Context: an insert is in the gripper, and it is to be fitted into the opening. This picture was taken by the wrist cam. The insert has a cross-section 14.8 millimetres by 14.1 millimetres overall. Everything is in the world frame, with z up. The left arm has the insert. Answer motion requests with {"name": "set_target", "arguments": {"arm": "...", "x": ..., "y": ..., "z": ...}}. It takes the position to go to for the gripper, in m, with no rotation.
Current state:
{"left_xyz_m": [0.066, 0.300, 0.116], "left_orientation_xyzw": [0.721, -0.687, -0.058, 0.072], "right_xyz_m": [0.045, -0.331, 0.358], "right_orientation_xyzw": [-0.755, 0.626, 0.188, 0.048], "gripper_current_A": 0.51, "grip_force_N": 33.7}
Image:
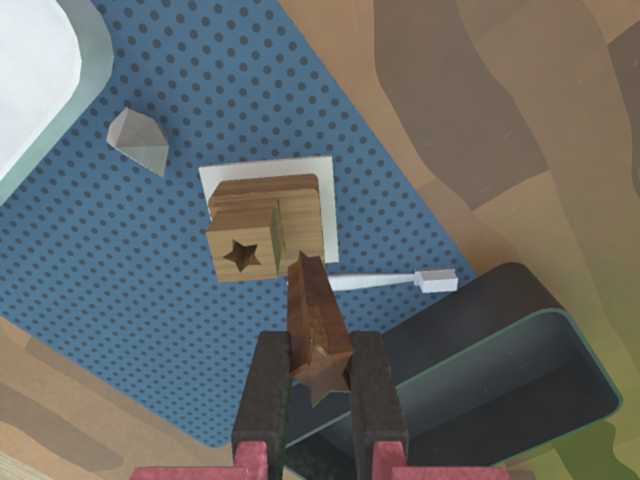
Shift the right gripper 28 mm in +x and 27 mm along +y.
{"name": "set_target", "arguments": {"arm": "right", "x": 0.073, "y": -0.304, "z": 0.358}}
